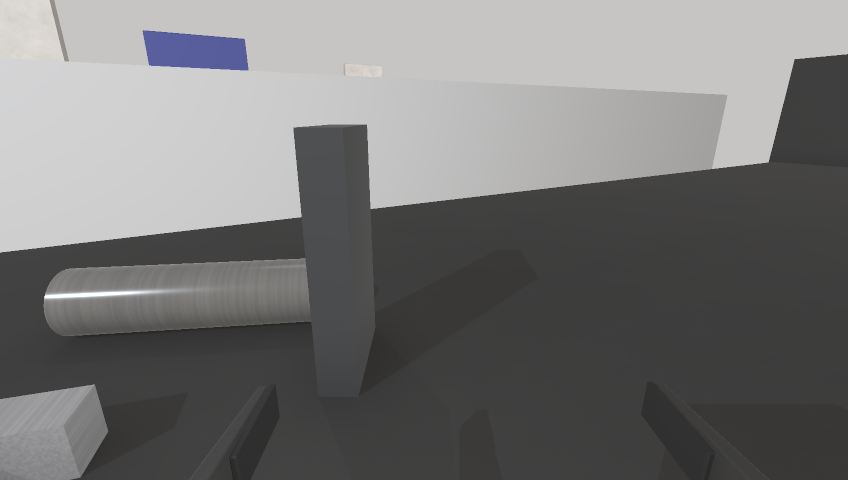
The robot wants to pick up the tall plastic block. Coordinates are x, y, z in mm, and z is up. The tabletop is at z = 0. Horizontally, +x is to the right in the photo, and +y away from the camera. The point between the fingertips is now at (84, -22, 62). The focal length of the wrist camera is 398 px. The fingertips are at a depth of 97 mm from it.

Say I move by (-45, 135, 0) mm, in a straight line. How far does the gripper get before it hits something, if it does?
All the way
